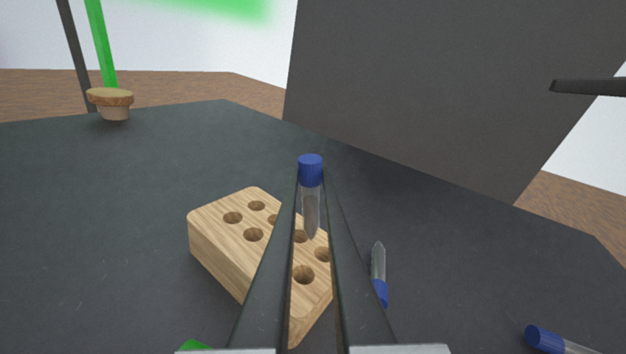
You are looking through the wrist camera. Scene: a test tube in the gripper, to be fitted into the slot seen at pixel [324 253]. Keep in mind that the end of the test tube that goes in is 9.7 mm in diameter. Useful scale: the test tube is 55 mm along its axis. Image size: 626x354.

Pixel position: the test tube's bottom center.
x=311, y=239
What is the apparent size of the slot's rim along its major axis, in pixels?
21 px
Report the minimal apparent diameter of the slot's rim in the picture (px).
15 px
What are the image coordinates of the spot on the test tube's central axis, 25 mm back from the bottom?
x=310, y=207
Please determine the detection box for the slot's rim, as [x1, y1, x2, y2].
[314, 246, 334, 262]
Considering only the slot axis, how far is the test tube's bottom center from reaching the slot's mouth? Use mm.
1 mm
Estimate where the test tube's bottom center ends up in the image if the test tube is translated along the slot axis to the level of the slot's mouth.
x=310, y=240
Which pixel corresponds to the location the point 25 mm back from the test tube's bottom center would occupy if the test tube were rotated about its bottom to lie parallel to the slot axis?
x=319, y=207
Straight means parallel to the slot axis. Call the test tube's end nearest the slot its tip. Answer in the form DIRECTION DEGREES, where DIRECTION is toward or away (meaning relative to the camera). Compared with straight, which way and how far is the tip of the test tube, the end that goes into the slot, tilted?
away 3.2
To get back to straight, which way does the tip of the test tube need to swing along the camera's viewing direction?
Toward the camera
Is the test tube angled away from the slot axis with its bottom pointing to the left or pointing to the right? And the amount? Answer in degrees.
Right, 11.0 degrees
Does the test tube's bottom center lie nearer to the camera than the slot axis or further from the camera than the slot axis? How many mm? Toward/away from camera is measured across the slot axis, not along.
Further, 7 mm
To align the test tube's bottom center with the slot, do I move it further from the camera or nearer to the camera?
Nearer
